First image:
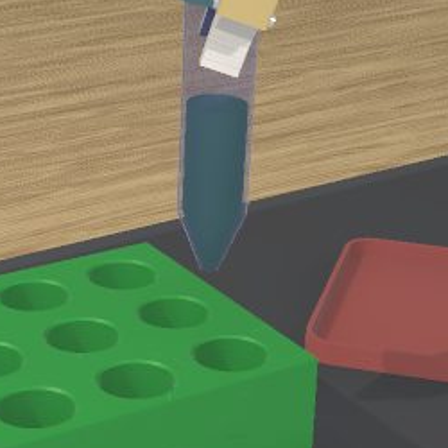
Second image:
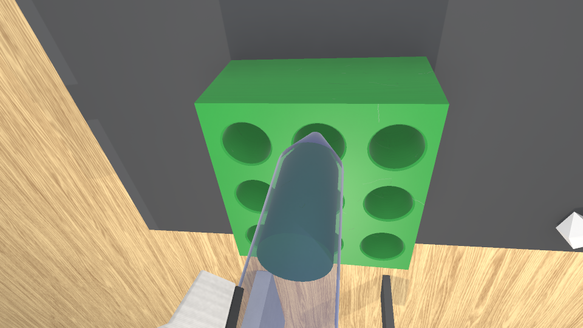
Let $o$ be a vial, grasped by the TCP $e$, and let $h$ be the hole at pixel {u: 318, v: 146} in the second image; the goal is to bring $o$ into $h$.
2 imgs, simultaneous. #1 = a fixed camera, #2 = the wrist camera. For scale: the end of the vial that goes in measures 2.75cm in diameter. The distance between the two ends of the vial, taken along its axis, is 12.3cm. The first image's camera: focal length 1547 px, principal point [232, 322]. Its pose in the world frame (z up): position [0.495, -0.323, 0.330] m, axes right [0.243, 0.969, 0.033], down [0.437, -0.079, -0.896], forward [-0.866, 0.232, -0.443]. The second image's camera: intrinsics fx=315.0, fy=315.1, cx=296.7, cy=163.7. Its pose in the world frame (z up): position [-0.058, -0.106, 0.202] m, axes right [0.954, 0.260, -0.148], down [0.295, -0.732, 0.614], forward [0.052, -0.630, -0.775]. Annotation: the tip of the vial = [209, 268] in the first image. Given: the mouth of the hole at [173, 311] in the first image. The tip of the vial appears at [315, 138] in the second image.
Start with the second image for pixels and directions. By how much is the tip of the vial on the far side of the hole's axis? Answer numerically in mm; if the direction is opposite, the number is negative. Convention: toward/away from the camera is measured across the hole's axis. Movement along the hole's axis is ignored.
-15.5
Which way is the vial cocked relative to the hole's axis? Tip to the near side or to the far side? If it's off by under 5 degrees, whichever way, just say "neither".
neither
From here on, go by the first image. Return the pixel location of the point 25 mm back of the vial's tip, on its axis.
[212, 209]
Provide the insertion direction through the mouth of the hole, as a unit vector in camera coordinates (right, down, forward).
[-0.03, 0.90, 0.44]
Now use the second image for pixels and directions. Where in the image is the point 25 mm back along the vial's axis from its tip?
[309, 170]
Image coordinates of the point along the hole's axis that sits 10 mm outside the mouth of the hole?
[316, 157]
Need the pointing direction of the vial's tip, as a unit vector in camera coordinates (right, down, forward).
[0.14, -0.60, 0.79]
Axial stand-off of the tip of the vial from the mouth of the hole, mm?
15.3 mm
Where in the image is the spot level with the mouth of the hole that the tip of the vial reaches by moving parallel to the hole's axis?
[318, 121]
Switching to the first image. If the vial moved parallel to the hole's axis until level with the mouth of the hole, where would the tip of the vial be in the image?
[208, 303]
